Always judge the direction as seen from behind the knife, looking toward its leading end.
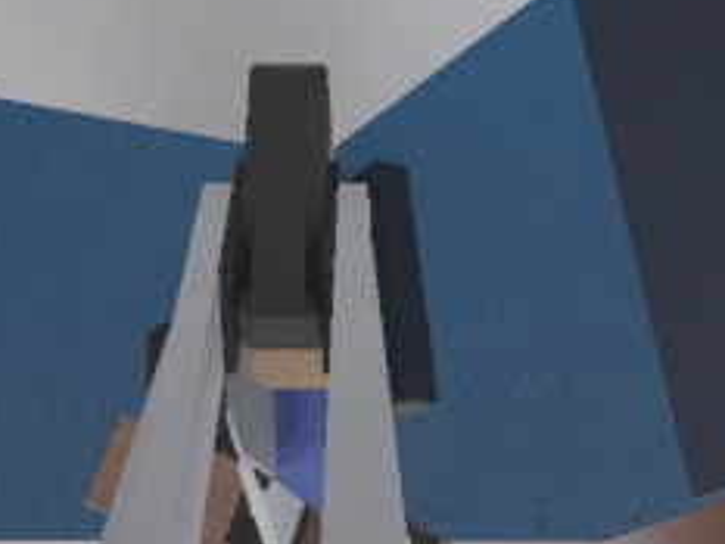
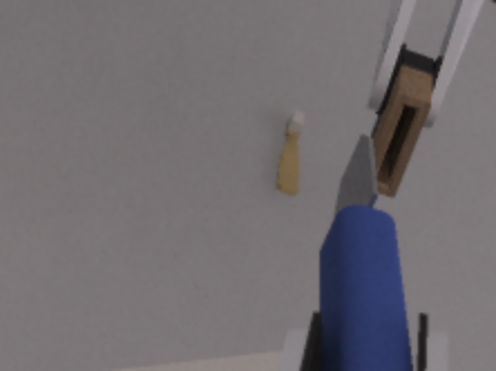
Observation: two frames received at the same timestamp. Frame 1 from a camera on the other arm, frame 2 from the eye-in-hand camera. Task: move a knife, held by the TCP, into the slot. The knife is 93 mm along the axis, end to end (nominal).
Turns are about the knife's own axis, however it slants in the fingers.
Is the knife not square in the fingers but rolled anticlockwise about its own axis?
no
